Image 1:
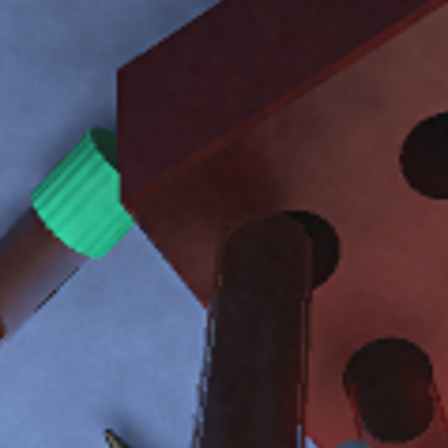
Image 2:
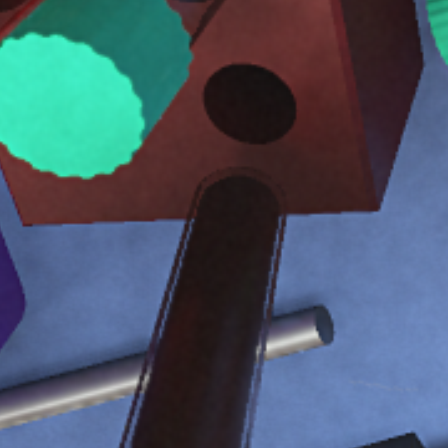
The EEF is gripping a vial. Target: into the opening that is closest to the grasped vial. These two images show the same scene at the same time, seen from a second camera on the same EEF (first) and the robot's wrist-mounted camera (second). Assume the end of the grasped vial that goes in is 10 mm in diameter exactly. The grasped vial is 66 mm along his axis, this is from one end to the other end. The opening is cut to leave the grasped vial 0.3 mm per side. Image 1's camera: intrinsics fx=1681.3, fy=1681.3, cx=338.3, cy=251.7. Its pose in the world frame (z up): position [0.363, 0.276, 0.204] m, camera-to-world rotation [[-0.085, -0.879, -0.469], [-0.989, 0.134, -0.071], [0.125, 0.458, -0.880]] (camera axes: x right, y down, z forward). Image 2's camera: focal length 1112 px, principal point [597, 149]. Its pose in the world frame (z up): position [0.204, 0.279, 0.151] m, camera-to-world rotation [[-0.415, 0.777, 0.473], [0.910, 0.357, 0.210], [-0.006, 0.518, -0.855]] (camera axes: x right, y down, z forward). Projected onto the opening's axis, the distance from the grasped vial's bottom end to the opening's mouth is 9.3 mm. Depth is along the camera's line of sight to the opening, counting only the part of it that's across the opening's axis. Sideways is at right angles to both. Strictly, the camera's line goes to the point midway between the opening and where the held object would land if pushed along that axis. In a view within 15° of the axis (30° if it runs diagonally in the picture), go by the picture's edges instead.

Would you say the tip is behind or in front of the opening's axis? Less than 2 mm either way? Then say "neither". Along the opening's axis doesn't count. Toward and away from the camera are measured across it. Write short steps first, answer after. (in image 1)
Image 1: tip at [265, 247], opening at [293, 252]
Image 2: tip at [241, 201], opening at [249, 104]
Let g be the gap along the axis, d the offset away from image 1's camera, and s the offset to the right in image 1
s ≈ -2.9 mm
In image 1 it looks -1.2 mm out along the axis: 0.47 g + 0.88 d + 0.01 s = -1.2
In image 2 it looks 9.7 mm out along the axis: 0.55 g - 0.81 d + 0.19 s = 9.7
Solving: g = 9.3 mm, d = -6.3 mm
Answer: in front

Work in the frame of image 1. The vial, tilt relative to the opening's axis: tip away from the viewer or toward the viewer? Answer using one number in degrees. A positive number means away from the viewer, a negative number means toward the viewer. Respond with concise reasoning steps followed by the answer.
Tip at [265, 247]
30 mm back along its center line: [250, 424]
If it were straight, that would be at [294, 402]
The difference has a component of 15.3 px away from the viewer
At about 9.5 px/mm, that's 15.3 / 9.5 = 1.6 mm
Its tail end leans asin(1.6 / 30) = 3° that way, so its tip points toward the viewer
Answer: -3

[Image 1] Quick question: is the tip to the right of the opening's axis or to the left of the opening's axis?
left

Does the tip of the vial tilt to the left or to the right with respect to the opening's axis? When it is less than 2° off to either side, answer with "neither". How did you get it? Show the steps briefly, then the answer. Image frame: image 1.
Tip at [265, 247]
30 mm back along its center line: [250, 424]
If it were straight, that would be at [294, 402]
The difference has a component of 48.4 px to the left
At about 11.33 px/mm, that's 48.4 / 11.33 = 4.3 mm
Its tail end leans asin(4.3 / 30) = 8° that way, so its tip points to the right
Answer: right
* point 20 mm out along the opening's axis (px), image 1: [314, 344]
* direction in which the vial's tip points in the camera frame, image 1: [0.01, -0.53, 0.85]
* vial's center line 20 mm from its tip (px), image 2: [215, 318]
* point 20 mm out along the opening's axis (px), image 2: [194, 203]
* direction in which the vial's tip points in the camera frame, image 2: [-0.15, -0.51, 0.85]
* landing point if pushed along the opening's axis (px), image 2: [264, 156]
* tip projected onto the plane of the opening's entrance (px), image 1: [257, 208]

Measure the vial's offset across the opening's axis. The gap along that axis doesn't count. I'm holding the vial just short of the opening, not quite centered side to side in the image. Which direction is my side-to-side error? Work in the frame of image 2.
Rightward.

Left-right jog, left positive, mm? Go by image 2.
4.1 mm

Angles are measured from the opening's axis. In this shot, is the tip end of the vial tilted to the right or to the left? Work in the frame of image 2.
It's tilted to the left.

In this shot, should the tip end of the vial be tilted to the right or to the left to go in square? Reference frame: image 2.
It should be tilted to the right.
